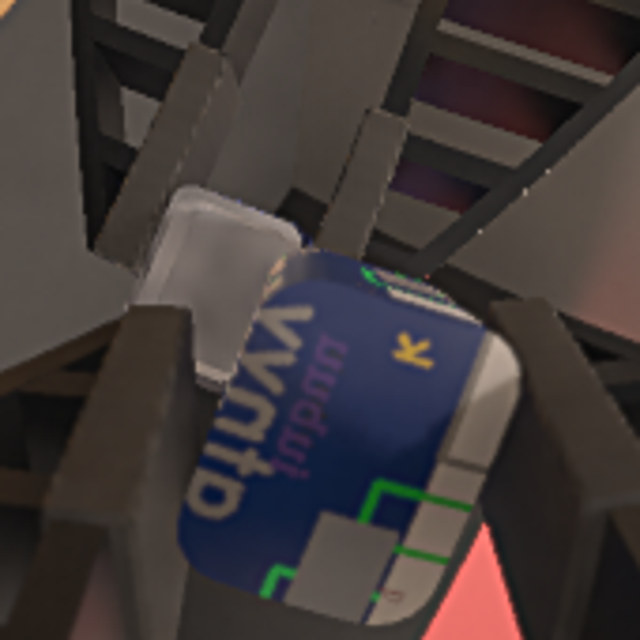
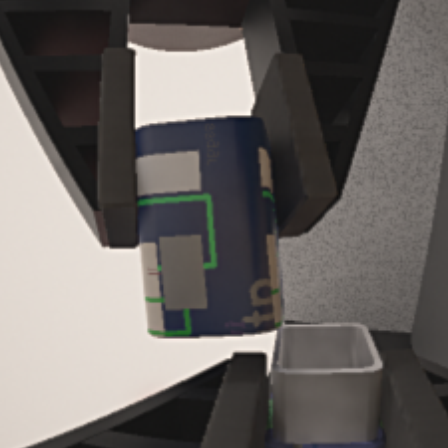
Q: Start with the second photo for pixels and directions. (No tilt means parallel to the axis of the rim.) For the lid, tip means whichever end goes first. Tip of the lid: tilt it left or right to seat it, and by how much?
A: Left by 5°
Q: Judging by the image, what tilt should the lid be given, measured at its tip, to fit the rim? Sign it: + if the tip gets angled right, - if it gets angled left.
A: -5°
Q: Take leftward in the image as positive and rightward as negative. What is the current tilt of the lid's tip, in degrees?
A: -5°
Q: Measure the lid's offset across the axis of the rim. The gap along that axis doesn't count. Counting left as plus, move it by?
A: -15.6 mm
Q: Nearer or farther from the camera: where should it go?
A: nearer
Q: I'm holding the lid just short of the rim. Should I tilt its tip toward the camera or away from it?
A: Away from the camera.
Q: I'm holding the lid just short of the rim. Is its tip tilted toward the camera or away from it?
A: Toward the camera.
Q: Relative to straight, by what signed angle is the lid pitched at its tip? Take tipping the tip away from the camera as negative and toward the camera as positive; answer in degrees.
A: +8°
